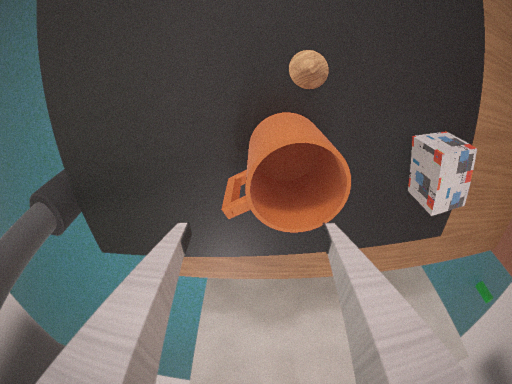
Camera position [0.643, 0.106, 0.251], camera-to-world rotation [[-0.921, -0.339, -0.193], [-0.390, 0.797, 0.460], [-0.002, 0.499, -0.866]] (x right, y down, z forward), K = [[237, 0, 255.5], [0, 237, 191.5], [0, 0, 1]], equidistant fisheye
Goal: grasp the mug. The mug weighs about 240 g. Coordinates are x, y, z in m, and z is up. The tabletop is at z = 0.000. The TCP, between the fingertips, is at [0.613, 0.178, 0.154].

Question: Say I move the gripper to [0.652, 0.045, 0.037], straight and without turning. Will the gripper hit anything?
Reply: No.

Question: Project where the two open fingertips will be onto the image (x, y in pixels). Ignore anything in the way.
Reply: [234, 4] and [316, 7]

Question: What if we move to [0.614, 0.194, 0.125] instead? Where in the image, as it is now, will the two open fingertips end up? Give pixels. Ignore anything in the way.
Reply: [193, 216] and [298, 217]

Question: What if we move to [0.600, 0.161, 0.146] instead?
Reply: [226, 203] and [353, 203]

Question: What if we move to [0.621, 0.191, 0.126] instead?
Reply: [184, 211] and [290, 211]

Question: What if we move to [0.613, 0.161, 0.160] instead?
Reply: [196, 210] and [342, 210]
